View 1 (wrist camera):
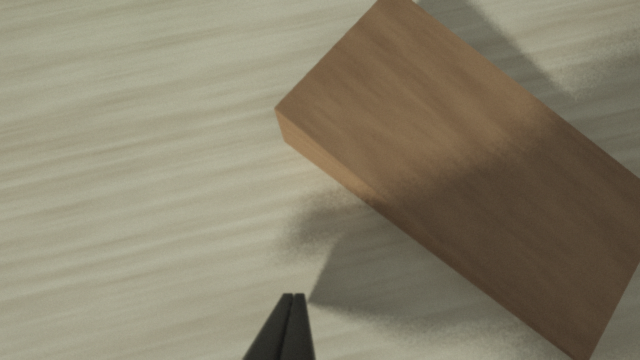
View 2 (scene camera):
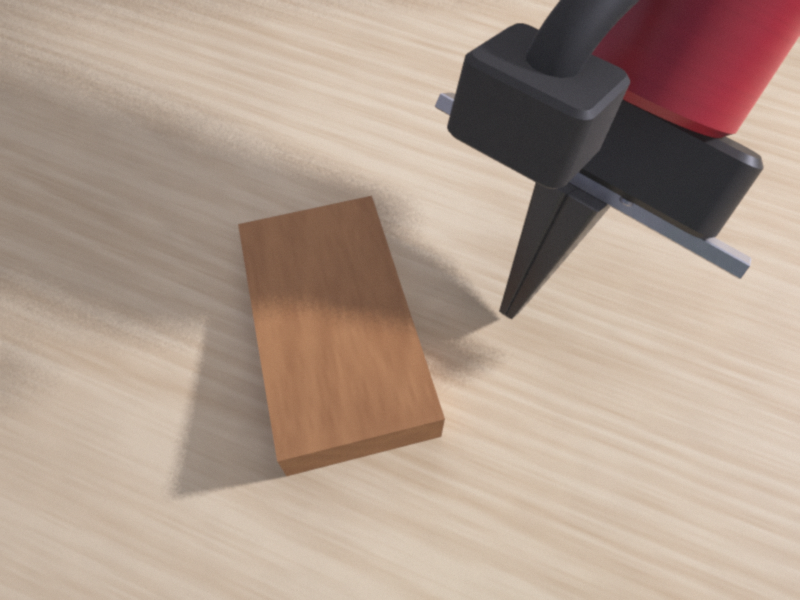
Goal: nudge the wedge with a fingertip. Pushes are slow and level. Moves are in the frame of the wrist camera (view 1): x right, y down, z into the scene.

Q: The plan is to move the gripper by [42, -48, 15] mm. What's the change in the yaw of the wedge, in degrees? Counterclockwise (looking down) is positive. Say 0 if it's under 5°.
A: 0

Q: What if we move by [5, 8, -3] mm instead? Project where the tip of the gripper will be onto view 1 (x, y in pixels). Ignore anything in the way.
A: [312, 340]

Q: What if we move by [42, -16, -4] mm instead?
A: [450, 251]
